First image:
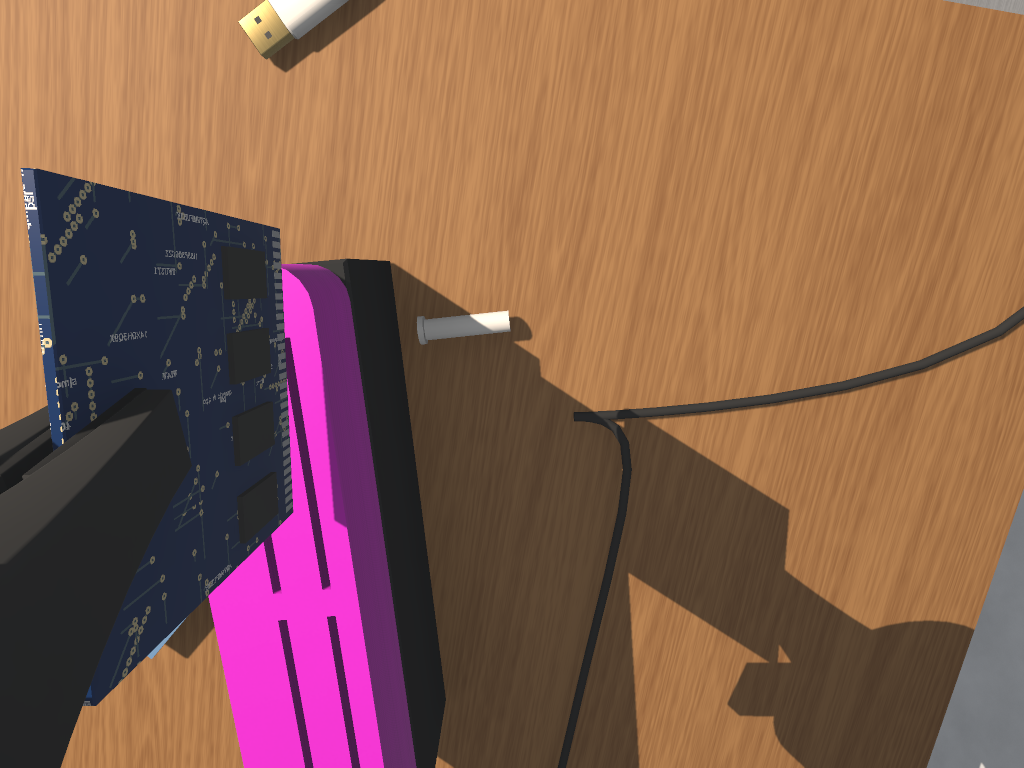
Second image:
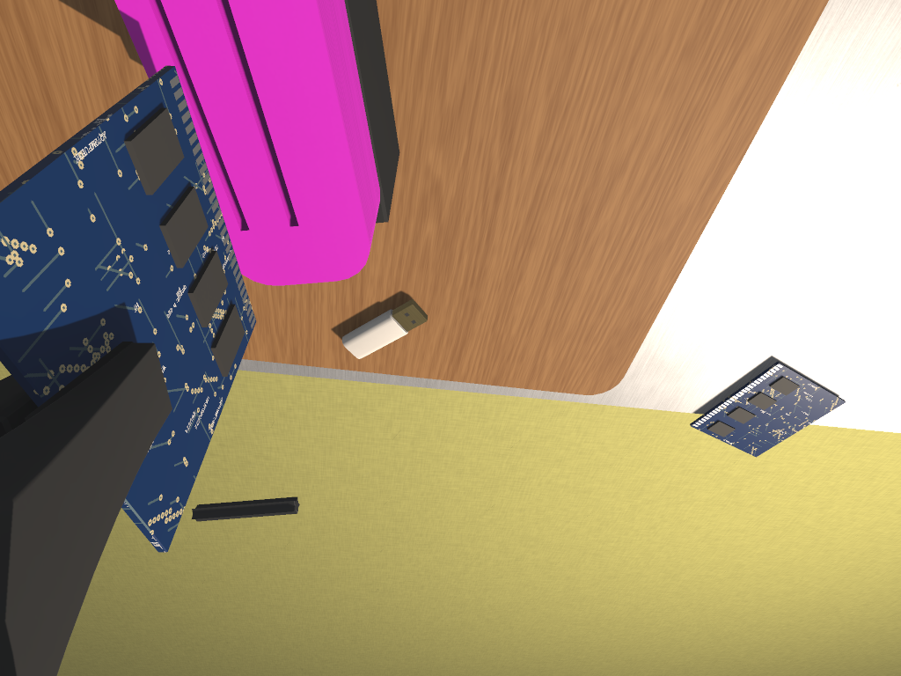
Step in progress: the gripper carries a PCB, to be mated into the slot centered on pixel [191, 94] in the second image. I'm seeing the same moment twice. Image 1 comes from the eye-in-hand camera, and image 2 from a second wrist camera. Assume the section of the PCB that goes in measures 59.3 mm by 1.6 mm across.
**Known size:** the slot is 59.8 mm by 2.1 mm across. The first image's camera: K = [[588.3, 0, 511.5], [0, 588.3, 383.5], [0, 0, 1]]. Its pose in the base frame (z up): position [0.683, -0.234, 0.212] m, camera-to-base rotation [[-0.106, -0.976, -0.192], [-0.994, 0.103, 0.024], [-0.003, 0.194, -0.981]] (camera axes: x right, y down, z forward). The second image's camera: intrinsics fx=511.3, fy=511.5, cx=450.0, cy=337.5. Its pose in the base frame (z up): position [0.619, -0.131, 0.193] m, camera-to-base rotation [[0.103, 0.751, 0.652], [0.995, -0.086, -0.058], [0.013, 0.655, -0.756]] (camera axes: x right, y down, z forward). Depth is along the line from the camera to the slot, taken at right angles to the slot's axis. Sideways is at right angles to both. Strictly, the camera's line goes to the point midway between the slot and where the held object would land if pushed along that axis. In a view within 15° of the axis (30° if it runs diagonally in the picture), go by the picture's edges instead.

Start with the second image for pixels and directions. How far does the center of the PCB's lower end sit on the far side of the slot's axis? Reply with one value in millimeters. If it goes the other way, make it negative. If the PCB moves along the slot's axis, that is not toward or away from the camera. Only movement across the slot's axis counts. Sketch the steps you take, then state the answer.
The second image: leading end at x=219, y=216, slot at x=191, y=94
The first image: leading end at x=283, y=375, slot at x=306, y=469
Let g be the gap along the axis, d the offset away from the second image's camera, and s the offset to the right in the second image
s ≈ 18.0 mm
In the second image it looks 12.7 mm out along the axis: 0.47 g + 0.87 d - 0.14 s = 12.7
In the first image it looks -10.2 mm out along the axis: 0.45 g - 0.89 d - 0.05 s = -10.2
Solving: g = 6.7 mm, d = 13.9 mm
=> 13.9
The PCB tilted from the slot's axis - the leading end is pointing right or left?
left
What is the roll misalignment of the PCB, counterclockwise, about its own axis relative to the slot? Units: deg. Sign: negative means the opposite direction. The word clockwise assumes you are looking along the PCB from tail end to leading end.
-6
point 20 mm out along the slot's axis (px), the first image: x=271, y=504
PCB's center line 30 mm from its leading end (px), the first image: x=206, y=403
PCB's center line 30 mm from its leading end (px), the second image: x=166, y=304
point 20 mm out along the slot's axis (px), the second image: x=147, y=130
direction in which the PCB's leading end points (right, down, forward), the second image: [-0.03, -0.68, 0.73]
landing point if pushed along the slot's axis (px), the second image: x=229, y=202
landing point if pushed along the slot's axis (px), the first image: x=295, y=370
